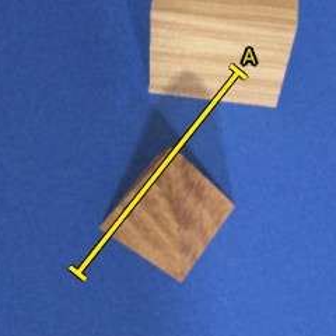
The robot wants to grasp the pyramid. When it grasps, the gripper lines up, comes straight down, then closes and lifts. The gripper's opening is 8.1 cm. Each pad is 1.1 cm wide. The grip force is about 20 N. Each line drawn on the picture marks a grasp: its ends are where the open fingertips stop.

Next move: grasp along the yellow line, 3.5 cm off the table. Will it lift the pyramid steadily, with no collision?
Yes.
